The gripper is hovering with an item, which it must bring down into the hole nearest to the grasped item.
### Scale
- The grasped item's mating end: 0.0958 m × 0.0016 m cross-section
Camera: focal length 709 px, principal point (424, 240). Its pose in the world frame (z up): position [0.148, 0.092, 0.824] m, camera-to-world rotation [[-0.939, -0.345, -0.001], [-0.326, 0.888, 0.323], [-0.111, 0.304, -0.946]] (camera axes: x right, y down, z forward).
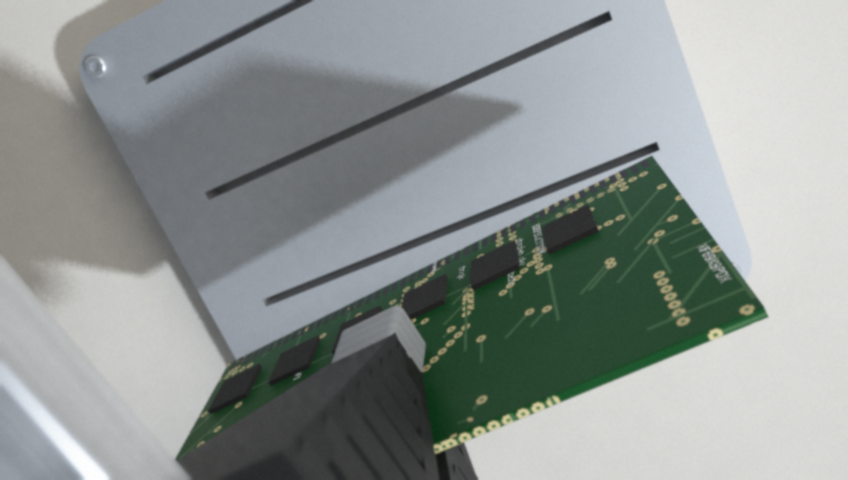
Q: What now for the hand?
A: Swing the item's rear end 4° left and 6° to the near side, pivoting on its leading end. Twist it 5° clockwise, as seen from its rear end. Move the item 2.5 mm right and 3.0 mm to the near side. Then slide it straight in.
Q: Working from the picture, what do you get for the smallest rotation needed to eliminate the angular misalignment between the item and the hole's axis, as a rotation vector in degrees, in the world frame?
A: [5, 4, 0]
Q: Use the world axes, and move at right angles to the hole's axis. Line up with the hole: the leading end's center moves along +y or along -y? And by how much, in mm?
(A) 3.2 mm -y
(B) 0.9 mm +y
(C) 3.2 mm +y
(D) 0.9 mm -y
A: A
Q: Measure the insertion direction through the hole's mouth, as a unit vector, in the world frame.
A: [0.00, 0.00, -1.00]
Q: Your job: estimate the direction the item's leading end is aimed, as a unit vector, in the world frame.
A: [0.08, -0.09, -0.99]
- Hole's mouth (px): (448, 229)
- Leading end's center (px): (423, 271)
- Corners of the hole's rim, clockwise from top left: (269, 296), (646, 145), (650, 154), (273, 303)
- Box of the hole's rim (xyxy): [269, 145, 650, 303]
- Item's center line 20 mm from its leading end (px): (415, 324)
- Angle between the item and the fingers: 1°
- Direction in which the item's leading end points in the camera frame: [0.07, -0.41, 0.91]
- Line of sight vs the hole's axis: 17°
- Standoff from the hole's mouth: 21.1 mm
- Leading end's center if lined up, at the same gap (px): (439, 261)
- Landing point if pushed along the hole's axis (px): (433, 239)
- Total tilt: 7°
